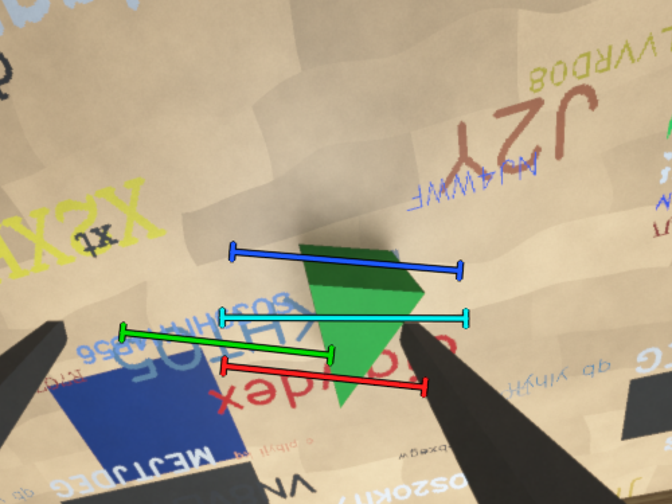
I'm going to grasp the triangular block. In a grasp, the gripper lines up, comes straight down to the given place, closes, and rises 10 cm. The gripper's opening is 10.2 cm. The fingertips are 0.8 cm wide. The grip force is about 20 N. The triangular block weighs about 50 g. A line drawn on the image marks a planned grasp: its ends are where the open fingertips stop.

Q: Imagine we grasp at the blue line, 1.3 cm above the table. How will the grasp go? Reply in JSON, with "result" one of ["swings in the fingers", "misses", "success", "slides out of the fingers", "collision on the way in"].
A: {"result": "success"}
